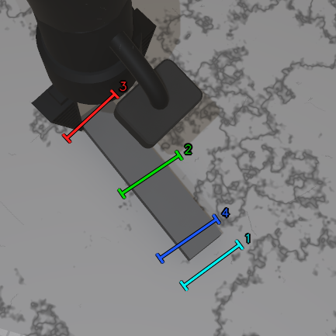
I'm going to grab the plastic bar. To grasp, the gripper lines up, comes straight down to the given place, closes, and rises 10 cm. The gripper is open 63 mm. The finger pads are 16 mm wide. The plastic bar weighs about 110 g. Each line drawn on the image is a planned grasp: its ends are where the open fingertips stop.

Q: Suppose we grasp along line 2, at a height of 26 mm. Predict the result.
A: The fingers miss it, and close on air.
